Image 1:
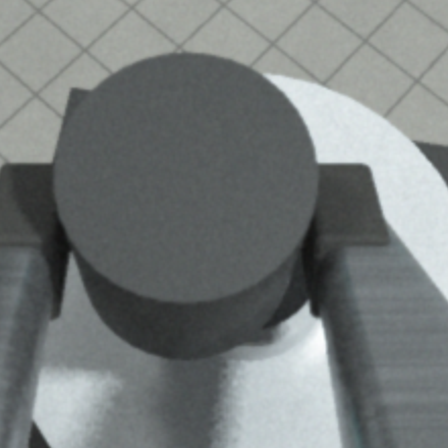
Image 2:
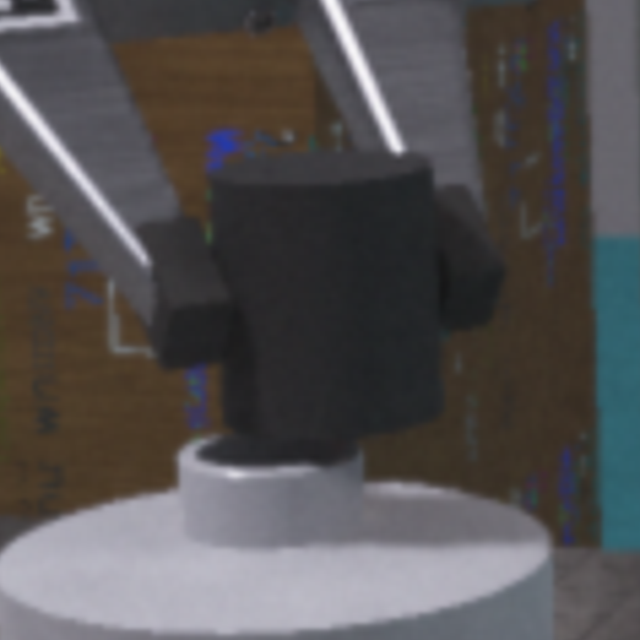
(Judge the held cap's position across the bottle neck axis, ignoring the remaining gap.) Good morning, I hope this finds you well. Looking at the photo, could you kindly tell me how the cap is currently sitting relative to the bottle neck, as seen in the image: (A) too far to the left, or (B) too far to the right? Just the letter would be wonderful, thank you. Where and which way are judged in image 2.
B
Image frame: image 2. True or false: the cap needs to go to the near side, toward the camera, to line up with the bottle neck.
True
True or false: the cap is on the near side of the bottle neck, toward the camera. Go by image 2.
False
